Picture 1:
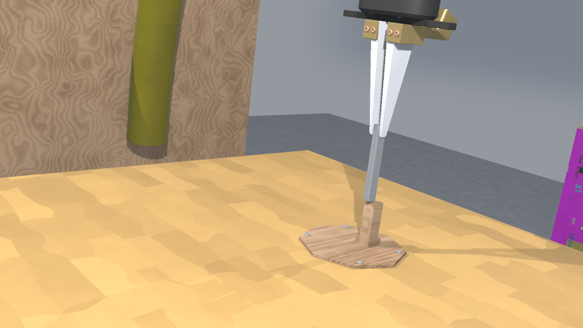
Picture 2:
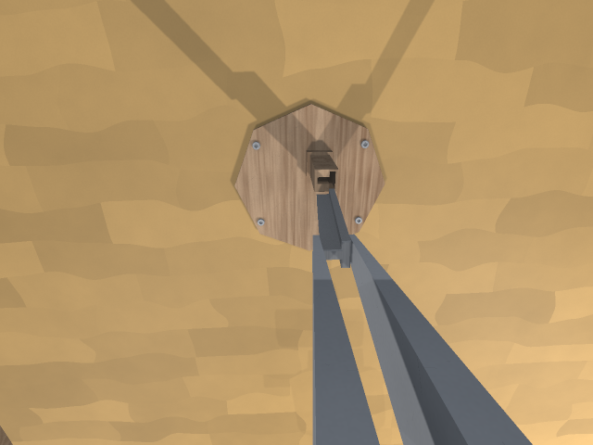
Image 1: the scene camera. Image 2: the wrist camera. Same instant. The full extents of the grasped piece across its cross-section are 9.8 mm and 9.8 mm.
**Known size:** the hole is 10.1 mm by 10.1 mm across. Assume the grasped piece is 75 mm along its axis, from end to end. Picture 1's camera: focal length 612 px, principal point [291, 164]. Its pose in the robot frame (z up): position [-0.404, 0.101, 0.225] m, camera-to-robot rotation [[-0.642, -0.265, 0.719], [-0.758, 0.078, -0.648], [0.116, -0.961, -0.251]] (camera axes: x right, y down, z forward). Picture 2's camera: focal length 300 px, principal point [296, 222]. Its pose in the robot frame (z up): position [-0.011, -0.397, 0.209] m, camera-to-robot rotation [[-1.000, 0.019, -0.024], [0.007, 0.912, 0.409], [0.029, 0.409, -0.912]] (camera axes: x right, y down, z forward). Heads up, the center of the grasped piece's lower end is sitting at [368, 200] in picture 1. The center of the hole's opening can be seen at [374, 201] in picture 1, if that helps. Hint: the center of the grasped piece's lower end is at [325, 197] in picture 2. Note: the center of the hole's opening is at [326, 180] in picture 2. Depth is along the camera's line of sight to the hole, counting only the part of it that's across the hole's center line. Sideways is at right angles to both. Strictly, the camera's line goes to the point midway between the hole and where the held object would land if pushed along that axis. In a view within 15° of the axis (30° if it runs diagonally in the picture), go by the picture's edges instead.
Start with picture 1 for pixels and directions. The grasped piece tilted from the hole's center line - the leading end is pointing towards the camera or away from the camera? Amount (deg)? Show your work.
If it were straight, the grasped piece would be seen about 73° from end-on
It's seen about 79° from end-on
Its back end leans 79 - 73 = 6° away from the camera, so its leading end points towards the camera
So: Towards, 6 degrees
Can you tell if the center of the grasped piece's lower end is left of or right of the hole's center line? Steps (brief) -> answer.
Leading end at [368, 200], hole at [374, 201]
Gap along the axis ≈ 2.0 mm
Pushed straight in, it lands at [367, 202]
Its miss has a component of 6.2 px left
Scale that way ≈ 1.03 px/mm
Offset = 6.2 / 1.03 = 6.0 mm
So: Left
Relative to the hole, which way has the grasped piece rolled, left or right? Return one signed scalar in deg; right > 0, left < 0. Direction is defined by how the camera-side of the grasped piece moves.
2
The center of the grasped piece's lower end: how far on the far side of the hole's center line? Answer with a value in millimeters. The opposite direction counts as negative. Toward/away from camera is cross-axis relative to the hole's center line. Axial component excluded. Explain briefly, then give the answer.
Picture 1: leading end at [368, 200], hole at [374, 201]
Picture 2: leading end at [325, 197], hole at [326, 180]
Let g be the gap along the axis, d the offset away from picture 1's camera, and s the offset to the right in picture 1
s ≈ -6.1 mm
In picture 1 it looks 0.0 mm out along the axis: 0.96 g + 0.29 d = 0.0
In picture 2 it looks 8.2 mm out along the axis: 0.3 g - 0.92 d - 0.26 s = 8.2
Solving: g = 2.0 mm, d = -6.5 mm
So: -6.5
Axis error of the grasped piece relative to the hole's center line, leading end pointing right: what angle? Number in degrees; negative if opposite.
0
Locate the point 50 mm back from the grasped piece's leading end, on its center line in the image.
[375, 150]
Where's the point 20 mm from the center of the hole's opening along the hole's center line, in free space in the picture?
[377, 182]
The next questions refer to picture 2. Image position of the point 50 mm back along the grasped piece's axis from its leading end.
[330, 228]
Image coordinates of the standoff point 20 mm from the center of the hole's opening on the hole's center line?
[331, 192]
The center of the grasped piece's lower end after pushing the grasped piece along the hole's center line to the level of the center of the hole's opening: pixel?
[324, 195]
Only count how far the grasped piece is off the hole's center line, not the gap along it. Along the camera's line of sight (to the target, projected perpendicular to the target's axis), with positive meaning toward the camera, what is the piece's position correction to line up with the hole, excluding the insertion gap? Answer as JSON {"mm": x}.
{"mm": 8.1}
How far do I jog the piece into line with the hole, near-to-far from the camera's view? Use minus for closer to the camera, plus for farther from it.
-8.1 mm
